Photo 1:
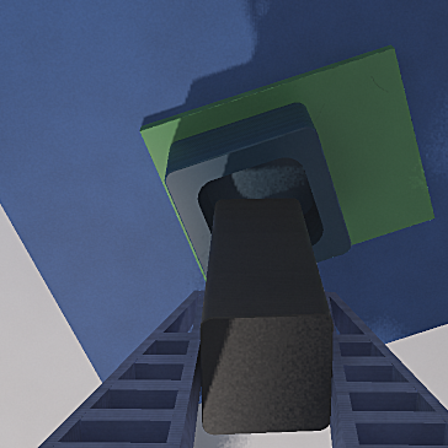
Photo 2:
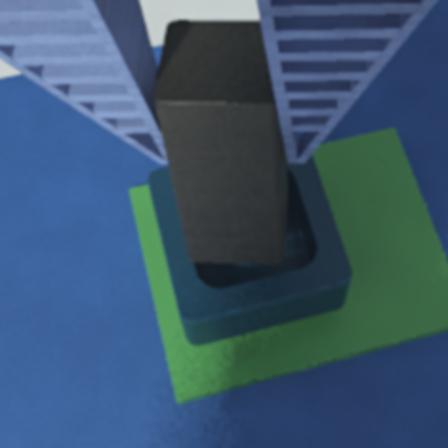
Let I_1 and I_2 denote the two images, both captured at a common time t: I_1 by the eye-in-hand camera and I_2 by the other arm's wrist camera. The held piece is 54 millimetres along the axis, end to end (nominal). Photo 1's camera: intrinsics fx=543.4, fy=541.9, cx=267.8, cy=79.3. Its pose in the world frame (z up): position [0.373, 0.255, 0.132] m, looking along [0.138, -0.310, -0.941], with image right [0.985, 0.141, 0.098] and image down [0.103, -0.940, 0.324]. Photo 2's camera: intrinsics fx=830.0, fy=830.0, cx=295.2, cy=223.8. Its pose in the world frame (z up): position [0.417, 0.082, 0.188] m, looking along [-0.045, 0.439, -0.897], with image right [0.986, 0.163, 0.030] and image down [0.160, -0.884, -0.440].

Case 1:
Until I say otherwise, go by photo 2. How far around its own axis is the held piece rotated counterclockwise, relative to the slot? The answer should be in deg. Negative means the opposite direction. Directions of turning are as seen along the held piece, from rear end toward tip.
-18
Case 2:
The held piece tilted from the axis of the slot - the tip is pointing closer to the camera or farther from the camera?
closer
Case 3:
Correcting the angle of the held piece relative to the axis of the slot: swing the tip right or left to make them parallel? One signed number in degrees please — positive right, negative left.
-2
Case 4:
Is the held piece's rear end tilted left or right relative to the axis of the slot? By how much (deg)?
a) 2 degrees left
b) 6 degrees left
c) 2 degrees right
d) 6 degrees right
a
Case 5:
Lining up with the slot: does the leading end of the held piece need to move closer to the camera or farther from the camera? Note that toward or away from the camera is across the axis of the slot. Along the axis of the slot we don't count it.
farther
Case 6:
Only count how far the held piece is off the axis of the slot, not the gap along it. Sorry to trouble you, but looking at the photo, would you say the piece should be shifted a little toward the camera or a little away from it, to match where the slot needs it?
away
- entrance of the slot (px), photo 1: [262, 214]
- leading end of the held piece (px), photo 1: [257, 238]
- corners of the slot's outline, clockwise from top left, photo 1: [191, 186], [298, 151], [328, 241], [227, 273]
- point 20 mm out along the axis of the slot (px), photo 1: [269, 260]
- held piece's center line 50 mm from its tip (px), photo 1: [266, 362]
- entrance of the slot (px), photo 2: [247, 223]
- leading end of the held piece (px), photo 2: [239, 223]
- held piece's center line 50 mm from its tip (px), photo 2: [221, 73]
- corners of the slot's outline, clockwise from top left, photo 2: [174, 186], [289, 159], [323, 263], [201, 294]
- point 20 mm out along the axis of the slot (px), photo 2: [245, 185]
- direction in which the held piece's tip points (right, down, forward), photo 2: [0.01, 0.59, 0.81]
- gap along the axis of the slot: 6 mm
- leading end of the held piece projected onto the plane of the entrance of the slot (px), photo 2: [239, 235]
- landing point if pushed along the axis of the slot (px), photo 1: [256, 224]
